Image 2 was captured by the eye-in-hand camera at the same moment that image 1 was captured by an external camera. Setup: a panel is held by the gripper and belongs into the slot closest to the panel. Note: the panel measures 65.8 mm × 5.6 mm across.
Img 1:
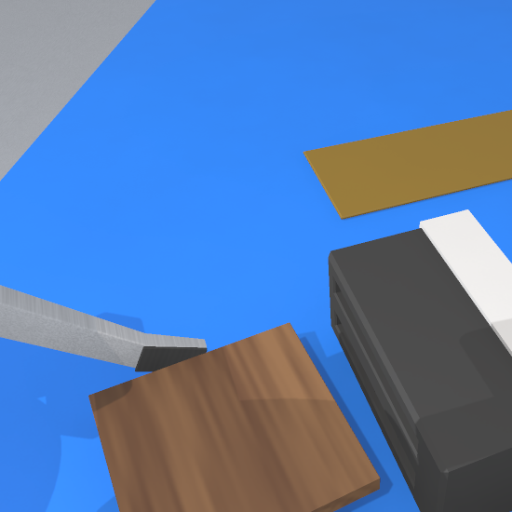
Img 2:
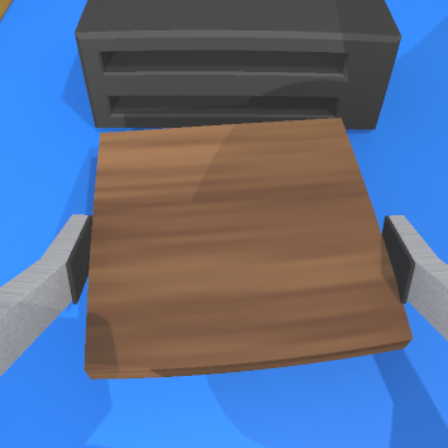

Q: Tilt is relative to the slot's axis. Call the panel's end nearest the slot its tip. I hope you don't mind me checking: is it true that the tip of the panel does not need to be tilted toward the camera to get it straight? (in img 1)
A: No

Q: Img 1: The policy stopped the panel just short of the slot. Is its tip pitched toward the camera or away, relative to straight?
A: Its tip is pitched away from the camera.

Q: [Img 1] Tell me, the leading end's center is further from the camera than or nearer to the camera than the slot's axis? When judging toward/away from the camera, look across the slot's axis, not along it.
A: nearer
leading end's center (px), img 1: (330, 398)
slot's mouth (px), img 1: (370, 390)
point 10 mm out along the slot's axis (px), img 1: (340, 400)
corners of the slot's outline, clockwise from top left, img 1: (334, 311), (414, 472), (413, 486), (335, 325)
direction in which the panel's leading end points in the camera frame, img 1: [0.87, -0.29, 0.40]
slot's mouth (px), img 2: (223, 106)
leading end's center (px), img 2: (222, 131)
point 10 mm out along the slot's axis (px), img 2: (223, 130)
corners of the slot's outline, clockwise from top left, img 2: (108, 97), (338, 98), (334, 116), (111, 115)
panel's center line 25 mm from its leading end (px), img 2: (232, 205)
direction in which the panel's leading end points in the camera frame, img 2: [-0.08, -0.73, 0.68]
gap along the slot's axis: 13.1 mm
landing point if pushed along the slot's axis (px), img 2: (222, 99)
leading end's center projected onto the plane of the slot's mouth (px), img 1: (370, 385)

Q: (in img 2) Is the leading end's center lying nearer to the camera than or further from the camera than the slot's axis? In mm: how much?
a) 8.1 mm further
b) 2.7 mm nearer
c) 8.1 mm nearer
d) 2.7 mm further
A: b
